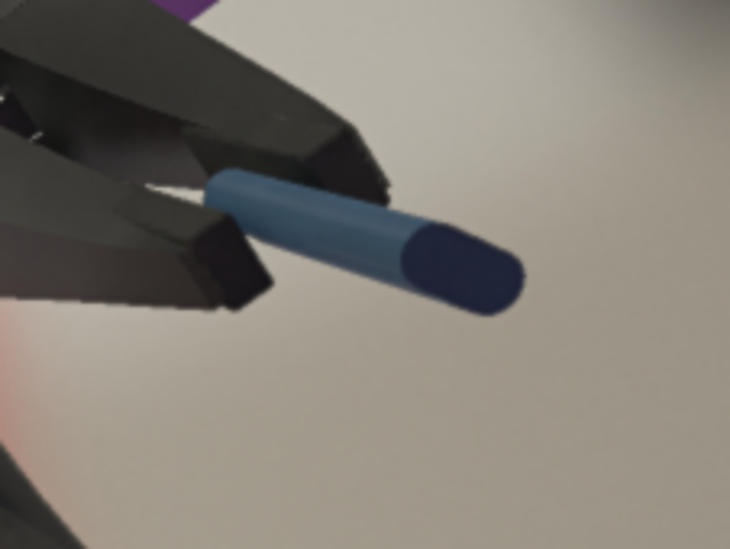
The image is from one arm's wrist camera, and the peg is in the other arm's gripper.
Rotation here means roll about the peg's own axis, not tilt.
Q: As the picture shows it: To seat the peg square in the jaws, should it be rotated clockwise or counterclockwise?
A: Clockwise
